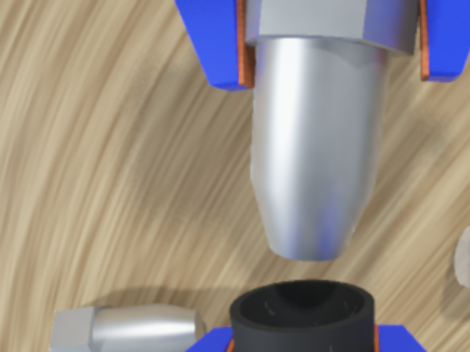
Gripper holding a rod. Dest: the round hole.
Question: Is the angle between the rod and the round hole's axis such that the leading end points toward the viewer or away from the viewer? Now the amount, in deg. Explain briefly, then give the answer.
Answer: If it were straight, the rod would be seen about 77° from end-on
It's seen about 68° from end-on
Its rear end leans 77 - 68 = 9° toward the viewer, so its leading end points away from the viewer
Final answer: 9° away
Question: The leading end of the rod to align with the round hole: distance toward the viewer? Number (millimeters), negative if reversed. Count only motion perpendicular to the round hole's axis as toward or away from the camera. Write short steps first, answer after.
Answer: Leading end at [307, 246], round hole at [301, 301]
Gap along the axis ≈ 13.1 mm
Pushed straight in, it lands at [310, 298]
Its miss has a component of 2.7 px away from the viewer
Scale that way ≈ 1.44 px/mm
Offset = 2.7 / 1.44 = 1.9 mm
Final answer: 1.9
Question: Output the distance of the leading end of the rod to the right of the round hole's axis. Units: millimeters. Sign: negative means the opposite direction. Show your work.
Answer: Leading end at [307, 246], round hole at [301, 301]
Gap along the axis ≈ 13.1 mm
Pushed straight in, it lands at [310, 298]
Its miss has a component of 8.5 px to the right
Scale that way ≈ 4.12 px/mm
Offset = 8.5 / 4.12 = 2.1 mm
Final answer: 2.1
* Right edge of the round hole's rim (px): [364, 298]
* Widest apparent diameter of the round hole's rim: 126 px
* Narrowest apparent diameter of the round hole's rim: 45 px
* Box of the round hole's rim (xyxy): [239, 282, 364, 328]
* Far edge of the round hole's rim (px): [301, 282]
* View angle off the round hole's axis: 69°
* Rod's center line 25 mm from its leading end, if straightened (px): [303, 139]
